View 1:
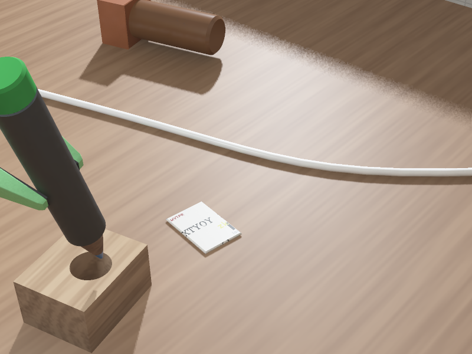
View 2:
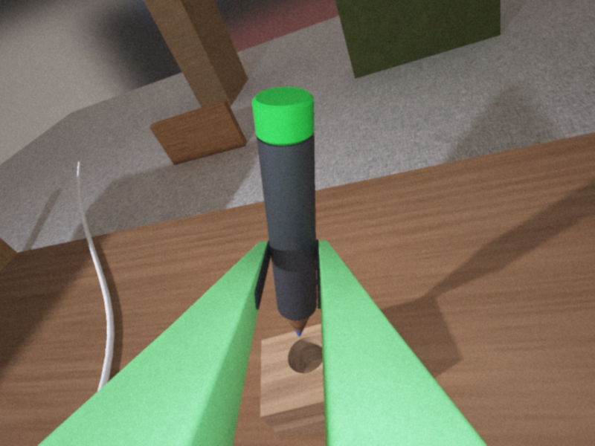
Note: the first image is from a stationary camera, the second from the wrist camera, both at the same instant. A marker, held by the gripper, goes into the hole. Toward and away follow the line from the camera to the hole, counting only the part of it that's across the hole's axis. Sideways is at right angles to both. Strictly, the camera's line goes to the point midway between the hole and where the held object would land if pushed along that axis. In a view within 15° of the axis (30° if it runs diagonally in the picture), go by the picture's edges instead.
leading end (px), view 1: (101, 257)
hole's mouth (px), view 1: (90, 265)
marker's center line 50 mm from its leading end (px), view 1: (62, 187)
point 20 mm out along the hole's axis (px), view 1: (84, 230)
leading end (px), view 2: (299, 334)
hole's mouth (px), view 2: (306, 354)
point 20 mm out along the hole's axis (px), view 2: (291, 330)
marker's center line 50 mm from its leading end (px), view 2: (293, 256)
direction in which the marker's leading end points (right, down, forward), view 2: [0.04, 0.78, 0.63]
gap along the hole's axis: 7 mm
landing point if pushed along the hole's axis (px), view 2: (304, 342)
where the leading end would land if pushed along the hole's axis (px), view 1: (103, 269)
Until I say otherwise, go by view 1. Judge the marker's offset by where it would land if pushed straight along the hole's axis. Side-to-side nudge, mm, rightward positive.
-5 mm
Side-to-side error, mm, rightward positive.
5 mm
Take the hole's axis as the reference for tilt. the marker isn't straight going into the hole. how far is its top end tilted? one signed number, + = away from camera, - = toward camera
-13°
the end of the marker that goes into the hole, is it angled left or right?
right
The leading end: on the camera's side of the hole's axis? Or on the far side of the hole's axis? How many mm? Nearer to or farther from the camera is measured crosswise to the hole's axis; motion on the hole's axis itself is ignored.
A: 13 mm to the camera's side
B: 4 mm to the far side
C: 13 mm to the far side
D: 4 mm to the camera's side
D
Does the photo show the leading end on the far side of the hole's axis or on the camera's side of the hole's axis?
camera's side
